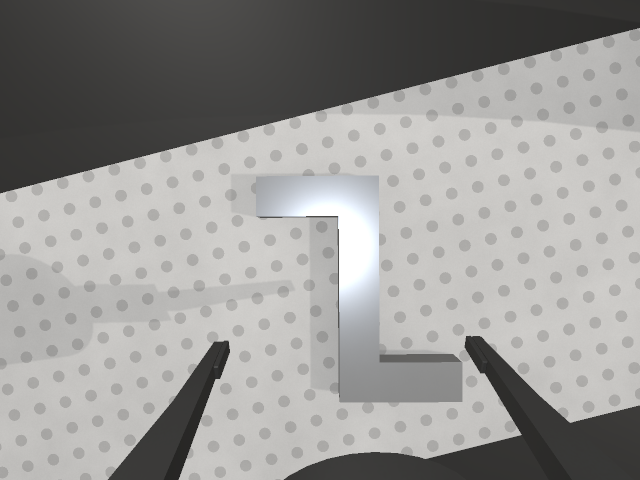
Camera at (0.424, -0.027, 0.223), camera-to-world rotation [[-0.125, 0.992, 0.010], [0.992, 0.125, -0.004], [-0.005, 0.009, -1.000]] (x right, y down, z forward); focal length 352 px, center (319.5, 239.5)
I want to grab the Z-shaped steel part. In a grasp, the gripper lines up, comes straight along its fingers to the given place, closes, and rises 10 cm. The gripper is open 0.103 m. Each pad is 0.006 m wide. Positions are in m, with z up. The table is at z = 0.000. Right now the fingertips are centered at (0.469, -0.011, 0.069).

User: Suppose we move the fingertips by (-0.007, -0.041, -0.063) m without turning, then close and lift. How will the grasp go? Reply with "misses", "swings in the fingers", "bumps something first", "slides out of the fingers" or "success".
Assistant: bumps something first

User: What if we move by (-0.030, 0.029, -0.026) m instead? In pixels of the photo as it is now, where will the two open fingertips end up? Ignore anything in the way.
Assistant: (306, 279) and (508, 275)

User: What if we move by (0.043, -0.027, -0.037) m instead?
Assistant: (189, 395) and (378, 392)
